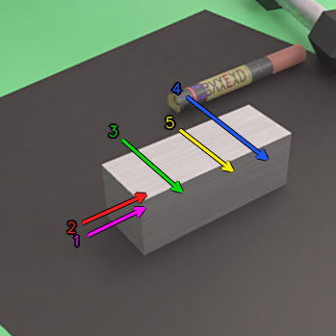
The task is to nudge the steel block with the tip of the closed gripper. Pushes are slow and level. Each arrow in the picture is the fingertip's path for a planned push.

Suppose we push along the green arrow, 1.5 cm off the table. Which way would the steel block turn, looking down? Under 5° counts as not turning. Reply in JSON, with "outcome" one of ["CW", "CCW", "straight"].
{"outcome": "CCW"}
